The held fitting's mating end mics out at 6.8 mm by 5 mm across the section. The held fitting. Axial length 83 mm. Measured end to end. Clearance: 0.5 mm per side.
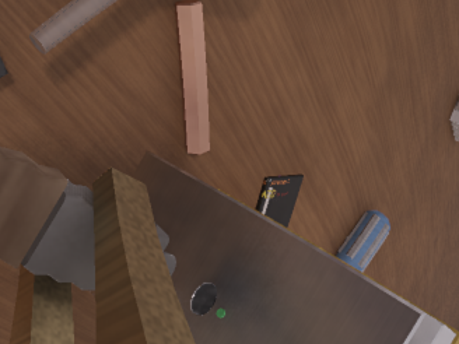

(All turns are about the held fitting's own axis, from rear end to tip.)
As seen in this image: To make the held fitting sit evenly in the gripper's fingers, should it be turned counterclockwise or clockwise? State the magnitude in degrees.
clockwise, 31.2 degrees

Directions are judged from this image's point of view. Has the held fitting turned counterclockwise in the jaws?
yes

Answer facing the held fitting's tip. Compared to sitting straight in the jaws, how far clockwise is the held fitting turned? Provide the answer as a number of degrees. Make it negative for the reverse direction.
31.2
